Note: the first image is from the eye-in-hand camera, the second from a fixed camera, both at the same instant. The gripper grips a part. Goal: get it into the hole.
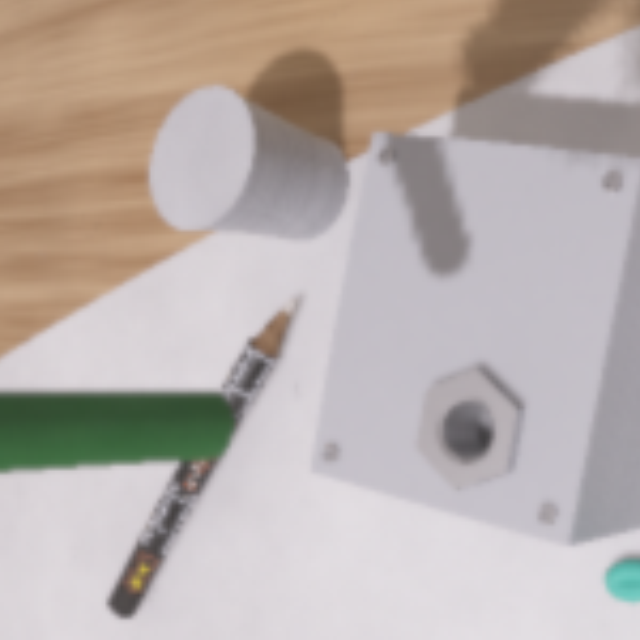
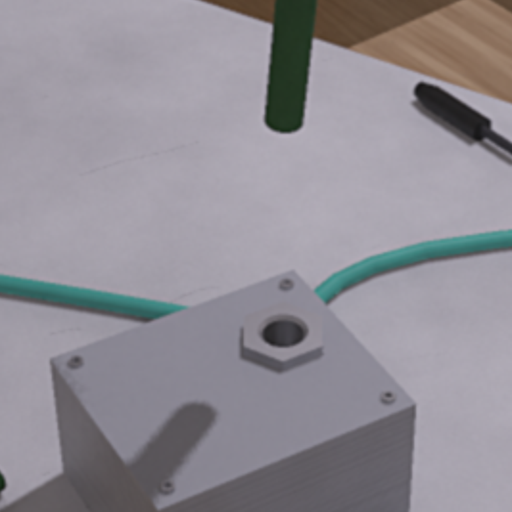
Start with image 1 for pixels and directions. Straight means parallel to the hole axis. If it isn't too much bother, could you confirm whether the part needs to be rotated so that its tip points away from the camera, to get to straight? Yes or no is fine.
Yes
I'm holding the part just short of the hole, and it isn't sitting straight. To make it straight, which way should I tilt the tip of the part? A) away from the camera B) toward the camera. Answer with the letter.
A
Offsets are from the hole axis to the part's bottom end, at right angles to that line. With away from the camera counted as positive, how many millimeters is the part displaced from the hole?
1.4 mm
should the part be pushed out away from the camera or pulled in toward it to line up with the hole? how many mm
pulled in toward the camera, 1.4 mm
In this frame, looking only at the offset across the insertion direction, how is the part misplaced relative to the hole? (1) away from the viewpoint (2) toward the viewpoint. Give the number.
1
